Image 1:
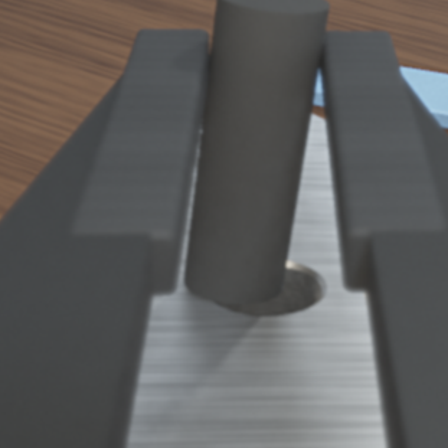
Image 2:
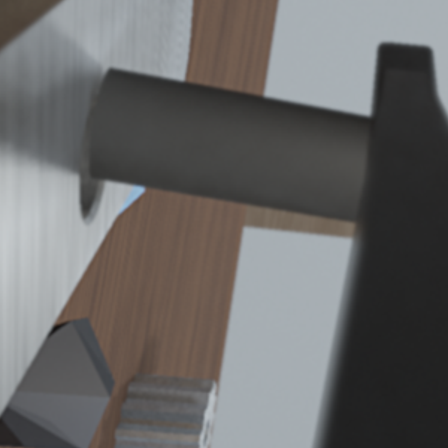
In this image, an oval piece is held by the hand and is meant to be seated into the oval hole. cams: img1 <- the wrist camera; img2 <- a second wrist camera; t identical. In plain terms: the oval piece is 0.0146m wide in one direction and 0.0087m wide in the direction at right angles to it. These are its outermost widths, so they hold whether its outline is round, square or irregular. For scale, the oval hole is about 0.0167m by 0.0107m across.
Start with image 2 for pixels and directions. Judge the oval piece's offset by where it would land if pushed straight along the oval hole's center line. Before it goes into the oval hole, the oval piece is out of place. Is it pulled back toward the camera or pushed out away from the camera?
Pulled back
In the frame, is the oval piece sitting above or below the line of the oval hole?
Above
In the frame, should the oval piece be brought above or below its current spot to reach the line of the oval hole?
Below
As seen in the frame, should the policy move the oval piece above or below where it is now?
Below
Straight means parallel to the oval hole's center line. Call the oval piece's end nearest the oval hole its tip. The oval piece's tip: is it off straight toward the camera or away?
Toward, by 2°.
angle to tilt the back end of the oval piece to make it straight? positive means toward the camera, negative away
+2°
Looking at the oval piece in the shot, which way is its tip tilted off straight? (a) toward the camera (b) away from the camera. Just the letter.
a
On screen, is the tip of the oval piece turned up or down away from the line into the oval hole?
up
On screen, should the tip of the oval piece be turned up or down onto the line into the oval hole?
down
